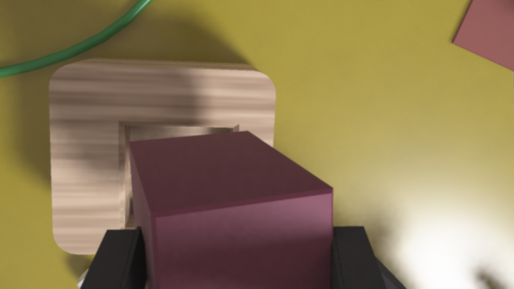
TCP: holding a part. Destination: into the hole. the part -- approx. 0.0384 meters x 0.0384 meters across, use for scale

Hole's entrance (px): [178, 179]
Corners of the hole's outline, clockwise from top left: [124, 126], [233, 128], [229, 229], [124, 229]
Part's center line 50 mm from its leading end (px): [233, 260]
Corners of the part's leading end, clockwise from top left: [131, 143], [244, 132], [247, 235], [139, 253]
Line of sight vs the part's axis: 22°
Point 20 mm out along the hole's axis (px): [176, 198]
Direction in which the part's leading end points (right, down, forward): [-0.31, -0.17, 0.93]
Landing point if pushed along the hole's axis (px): [193, 172]

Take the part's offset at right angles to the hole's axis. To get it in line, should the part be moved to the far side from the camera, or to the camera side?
To the far side from the camera, 2.9 mm.

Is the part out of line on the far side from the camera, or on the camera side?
On the camera side, 2.9 mm.

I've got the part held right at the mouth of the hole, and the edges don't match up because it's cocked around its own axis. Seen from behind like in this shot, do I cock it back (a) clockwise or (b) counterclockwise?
a

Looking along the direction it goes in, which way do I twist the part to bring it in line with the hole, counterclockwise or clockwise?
Twist it 4° clockwise.
